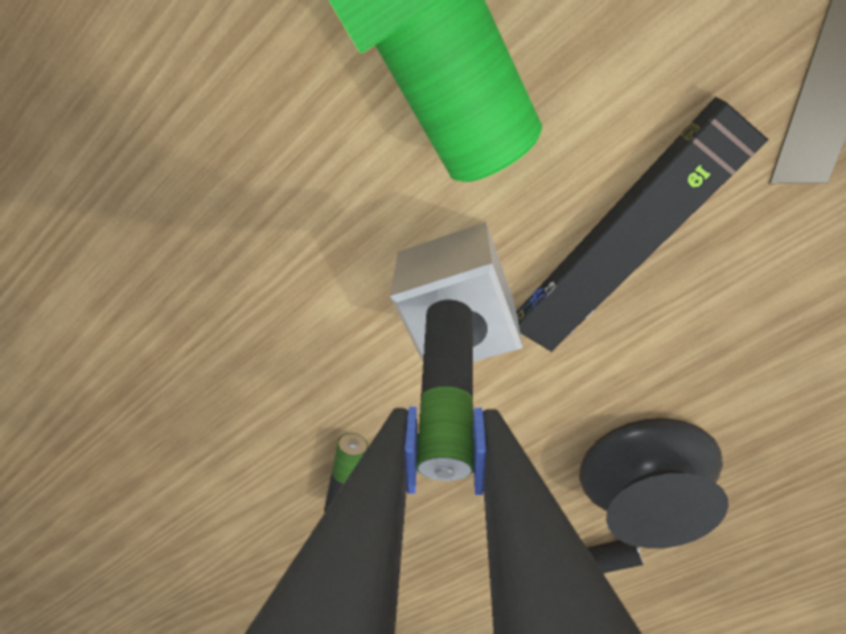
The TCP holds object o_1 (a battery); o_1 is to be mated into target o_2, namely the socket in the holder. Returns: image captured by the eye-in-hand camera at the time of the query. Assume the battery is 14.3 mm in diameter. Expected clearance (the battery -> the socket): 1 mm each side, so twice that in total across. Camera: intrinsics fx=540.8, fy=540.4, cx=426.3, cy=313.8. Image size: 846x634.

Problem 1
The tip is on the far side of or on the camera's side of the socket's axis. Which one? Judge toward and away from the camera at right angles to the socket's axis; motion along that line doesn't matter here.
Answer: Camera's side

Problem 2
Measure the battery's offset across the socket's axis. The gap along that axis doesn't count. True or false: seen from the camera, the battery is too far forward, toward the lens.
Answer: True

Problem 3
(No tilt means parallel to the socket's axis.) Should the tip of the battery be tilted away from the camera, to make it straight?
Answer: Yes

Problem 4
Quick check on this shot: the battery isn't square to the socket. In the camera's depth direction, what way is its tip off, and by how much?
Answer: Toward the camera, 17°

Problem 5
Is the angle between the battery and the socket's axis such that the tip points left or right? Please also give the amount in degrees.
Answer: 2° right

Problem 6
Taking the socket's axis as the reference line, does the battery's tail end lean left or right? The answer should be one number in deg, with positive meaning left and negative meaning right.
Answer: 2

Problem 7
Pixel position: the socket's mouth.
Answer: (463, 329)

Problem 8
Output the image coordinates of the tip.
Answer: (449, 313)

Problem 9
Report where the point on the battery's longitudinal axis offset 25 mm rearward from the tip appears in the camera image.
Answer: (447, 383)

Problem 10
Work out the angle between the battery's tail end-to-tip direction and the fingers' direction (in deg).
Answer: 17

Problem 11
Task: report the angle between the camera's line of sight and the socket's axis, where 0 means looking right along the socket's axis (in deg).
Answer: 35

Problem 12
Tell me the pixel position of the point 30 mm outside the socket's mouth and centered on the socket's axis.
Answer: (465, 388)

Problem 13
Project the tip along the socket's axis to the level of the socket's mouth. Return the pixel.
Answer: (449, 295)

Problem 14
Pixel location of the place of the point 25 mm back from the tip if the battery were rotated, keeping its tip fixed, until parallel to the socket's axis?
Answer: (449, 365)
